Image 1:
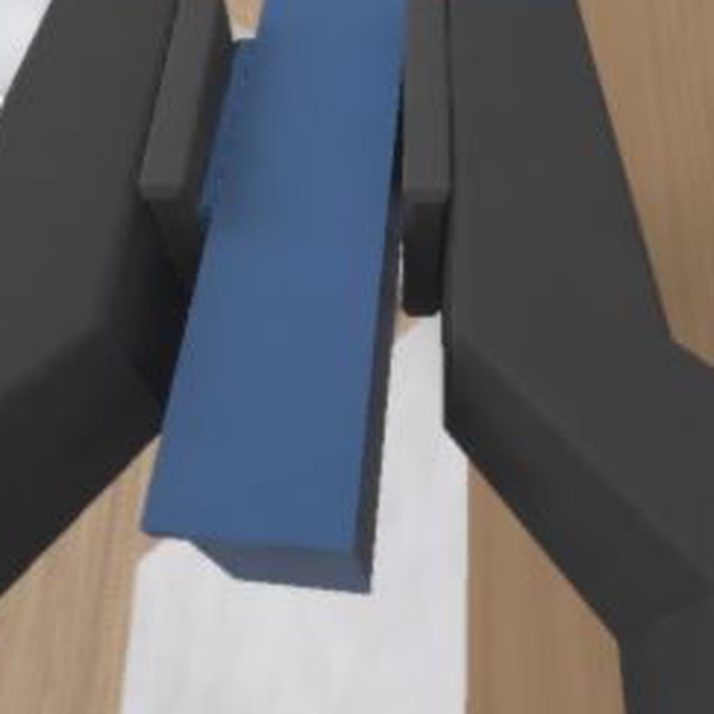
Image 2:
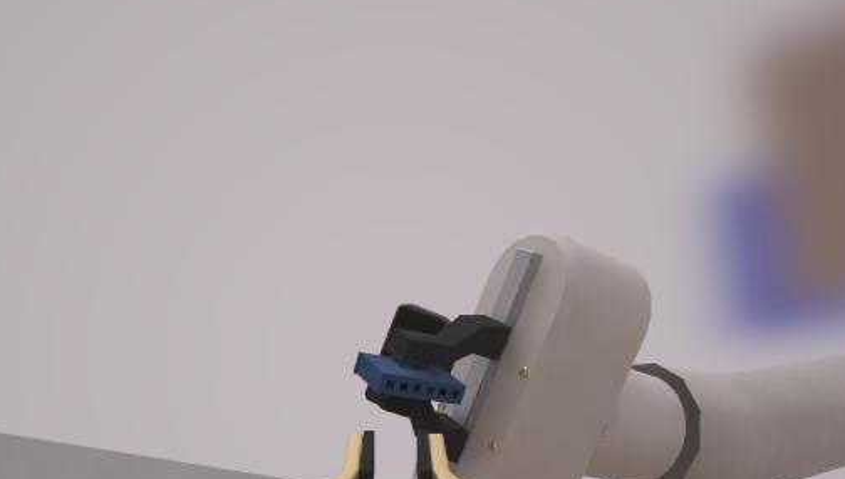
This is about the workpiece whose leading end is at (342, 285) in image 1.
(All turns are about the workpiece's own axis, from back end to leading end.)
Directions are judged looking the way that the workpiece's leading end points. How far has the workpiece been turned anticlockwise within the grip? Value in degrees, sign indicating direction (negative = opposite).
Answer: -4.1
